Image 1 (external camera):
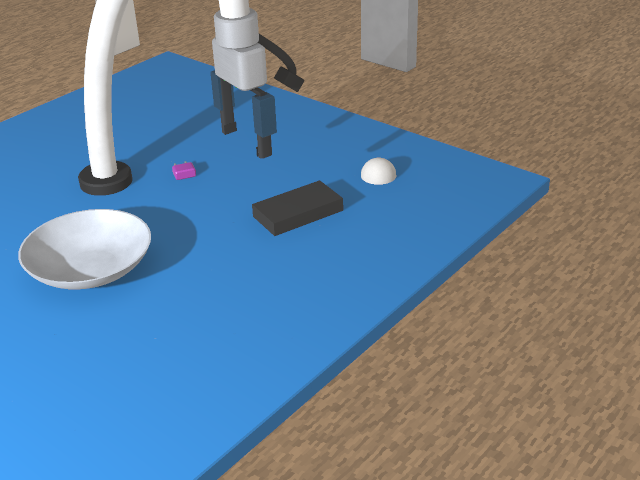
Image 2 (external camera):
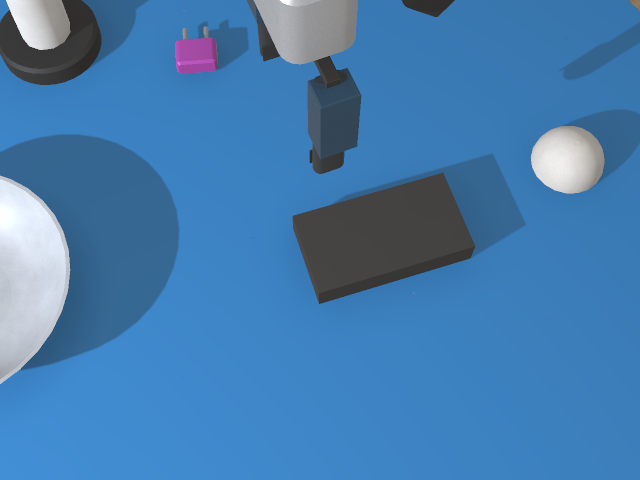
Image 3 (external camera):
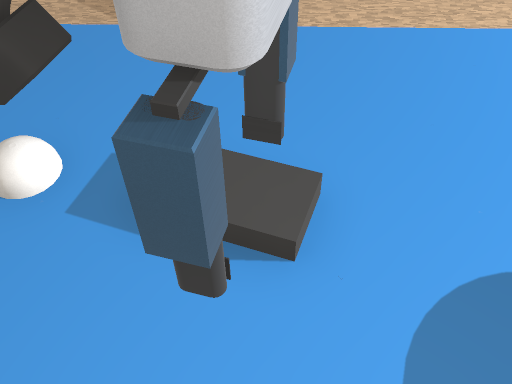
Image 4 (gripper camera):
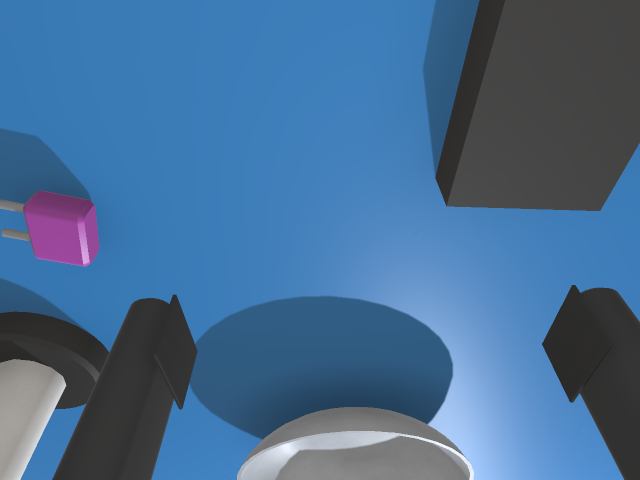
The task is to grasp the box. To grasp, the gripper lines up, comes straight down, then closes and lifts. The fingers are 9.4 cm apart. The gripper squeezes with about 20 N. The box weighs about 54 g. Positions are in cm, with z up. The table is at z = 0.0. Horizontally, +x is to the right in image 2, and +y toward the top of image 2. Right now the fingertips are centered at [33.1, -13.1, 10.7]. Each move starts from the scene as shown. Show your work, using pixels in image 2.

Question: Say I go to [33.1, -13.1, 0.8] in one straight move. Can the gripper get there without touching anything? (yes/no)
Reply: Path of the gripper's tip: [300, 105] to [302, 171]
Height above the table: 10.7 cm to 0.8 cm
After 8.4 cm, a finger hits the box at [335, 219].
Answer: no

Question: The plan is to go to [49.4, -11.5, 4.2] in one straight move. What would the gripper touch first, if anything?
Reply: Path of the gripper's tip: [300, 105] to [502, 134]
Height above the table: 10.7 cm to 4.2 cm
Nothing is in the way.
Answer: Nothing

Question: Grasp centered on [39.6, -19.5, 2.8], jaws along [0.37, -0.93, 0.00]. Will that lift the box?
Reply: Open fingertips: [360, 181] and [408, 281]
Their height above the table: 2.8 cm
Way in: clear.
Between the pads: nothing. They close 0.4 cm short of it.
Answer: No
